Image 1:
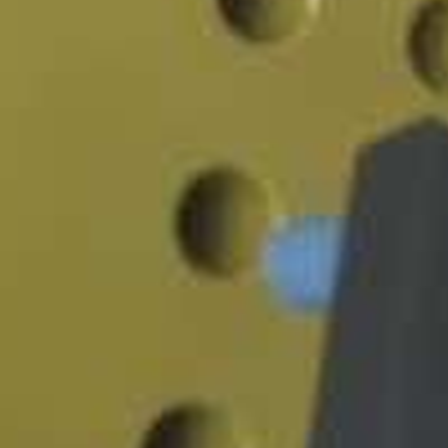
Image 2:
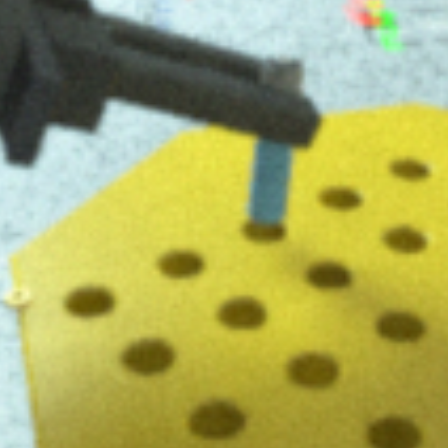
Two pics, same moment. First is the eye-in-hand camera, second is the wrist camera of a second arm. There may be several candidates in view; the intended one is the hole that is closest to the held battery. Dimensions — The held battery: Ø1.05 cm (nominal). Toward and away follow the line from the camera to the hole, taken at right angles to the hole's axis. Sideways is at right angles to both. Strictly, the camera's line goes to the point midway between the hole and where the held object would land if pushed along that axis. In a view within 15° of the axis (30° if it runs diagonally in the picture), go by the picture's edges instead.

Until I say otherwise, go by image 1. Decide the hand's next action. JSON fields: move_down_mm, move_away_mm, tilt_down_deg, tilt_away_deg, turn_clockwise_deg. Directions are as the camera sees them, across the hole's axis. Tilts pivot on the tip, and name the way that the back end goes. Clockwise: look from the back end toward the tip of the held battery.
{"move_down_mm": -3.1, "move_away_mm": -4.6, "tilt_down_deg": 6, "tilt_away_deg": -2, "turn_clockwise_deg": 0}
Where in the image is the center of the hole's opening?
(229, 224)
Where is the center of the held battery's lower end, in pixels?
(300, 263)
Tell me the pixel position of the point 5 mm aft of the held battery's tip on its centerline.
(328, 263)
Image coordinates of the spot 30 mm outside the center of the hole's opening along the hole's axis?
(389, 246)
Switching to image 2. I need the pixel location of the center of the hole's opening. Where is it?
(265, 229)
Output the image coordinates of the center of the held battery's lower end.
(266, 214)
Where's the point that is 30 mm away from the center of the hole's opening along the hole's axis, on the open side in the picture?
(264, 133)
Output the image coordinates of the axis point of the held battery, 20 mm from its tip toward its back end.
(274, 147)
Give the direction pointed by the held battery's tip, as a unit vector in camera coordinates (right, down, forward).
[-0.11, 0.87, 0.49]
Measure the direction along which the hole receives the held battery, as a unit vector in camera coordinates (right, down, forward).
[0.00, 0.85, 0.53]
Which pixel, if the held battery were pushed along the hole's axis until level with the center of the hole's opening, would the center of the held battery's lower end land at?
(266, 240)
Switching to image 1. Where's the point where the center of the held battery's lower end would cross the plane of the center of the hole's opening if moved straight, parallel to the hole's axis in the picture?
(260, 256)
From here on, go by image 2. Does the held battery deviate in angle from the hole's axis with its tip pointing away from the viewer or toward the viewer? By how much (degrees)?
2° toward
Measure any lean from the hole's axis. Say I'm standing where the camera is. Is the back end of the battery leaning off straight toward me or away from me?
Away
